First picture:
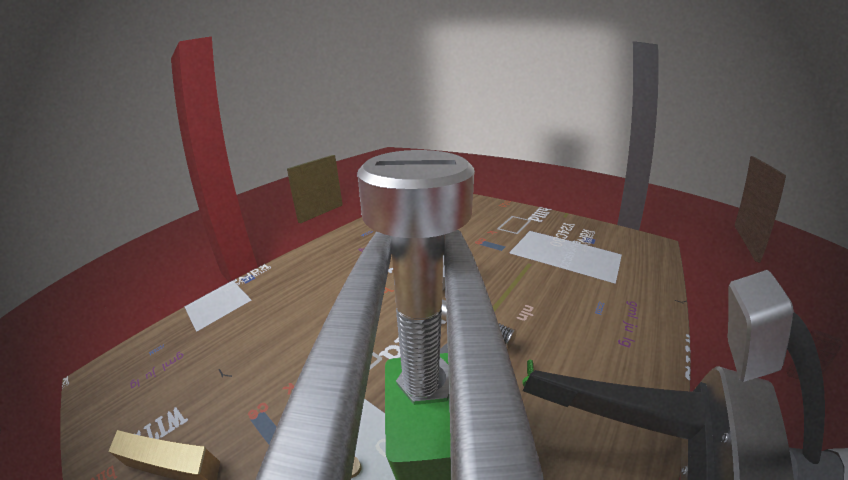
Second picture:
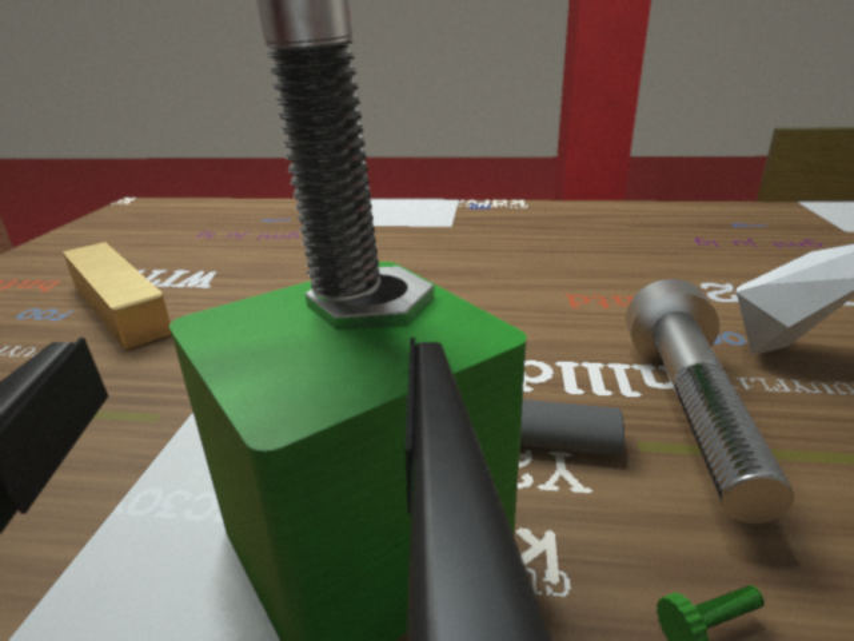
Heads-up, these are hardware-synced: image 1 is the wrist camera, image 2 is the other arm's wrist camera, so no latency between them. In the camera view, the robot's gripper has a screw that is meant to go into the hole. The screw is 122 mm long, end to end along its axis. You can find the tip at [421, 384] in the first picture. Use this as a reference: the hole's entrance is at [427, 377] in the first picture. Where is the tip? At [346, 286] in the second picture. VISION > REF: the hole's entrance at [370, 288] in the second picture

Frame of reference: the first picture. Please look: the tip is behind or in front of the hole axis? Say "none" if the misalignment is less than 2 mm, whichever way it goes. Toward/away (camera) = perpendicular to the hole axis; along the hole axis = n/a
In front
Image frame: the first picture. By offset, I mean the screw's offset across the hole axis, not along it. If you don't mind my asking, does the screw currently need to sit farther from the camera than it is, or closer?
farther
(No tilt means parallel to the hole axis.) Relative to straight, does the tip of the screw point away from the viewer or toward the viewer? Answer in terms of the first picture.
away
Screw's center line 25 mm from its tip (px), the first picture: [420, 357]
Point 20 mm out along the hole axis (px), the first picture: [425, 354]
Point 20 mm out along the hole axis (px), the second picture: [364, 219]
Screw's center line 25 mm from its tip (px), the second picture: [333, 200]
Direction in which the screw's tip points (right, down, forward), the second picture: [0.06, 0.85, 0.53]
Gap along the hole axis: 0.9 mm
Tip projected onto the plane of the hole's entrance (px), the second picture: [346, 289]
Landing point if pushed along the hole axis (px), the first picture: [421, 385]
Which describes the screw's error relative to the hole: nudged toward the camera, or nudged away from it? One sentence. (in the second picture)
It's nudged away from the camera.
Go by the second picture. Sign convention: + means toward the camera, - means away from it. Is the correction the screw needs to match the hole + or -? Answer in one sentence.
The correction is +.
